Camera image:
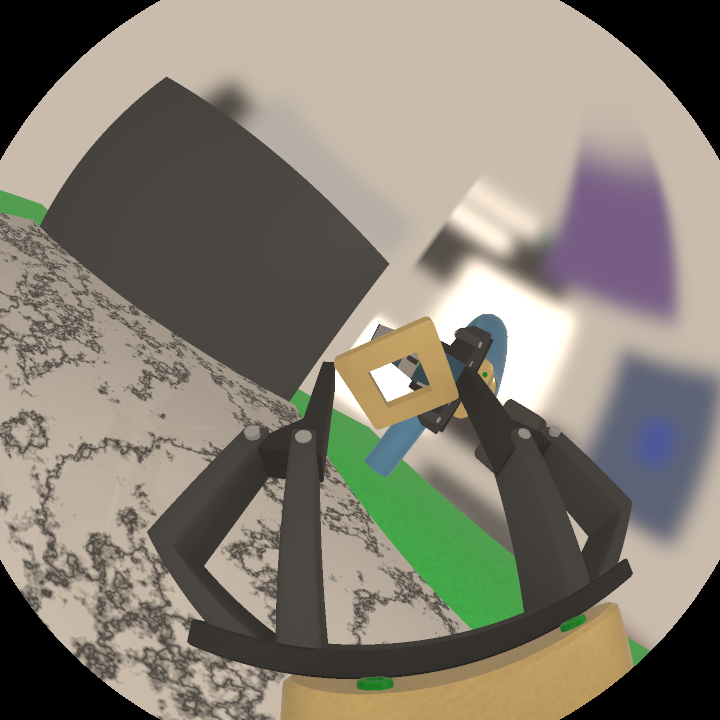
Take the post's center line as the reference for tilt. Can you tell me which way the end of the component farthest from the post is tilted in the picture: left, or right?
Left
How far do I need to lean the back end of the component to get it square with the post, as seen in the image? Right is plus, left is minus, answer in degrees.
8.8°
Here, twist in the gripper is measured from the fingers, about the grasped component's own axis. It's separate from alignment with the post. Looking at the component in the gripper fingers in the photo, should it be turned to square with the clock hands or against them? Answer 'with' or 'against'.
with
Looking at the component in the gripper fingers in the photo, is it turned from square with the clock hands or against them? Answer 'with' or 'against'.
against
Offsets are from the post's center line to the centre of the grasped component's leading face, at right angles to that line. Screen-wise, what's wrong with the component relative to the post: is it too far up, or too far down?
It's too far up on the screen.
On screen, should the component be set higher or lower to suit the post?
lower
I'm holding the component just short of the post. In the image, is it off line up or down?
up
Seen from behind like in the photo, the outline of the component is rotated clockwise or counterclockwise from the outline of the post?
clockwise
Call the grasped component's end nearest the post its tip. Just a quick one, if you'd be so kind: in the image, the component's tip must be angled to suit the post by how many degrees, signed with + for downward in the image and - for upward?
+16.8°
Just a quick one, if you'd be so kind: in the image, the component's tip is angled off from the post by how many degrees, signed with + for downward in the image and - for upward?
-16.8°
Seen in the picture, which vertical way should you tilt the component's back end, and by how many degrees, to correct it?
Up, 16.8°
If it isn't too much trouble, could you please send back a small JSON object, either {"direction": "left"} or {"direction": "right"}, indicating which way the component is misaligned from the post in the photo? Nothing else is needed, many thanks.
{"direction": "left"}
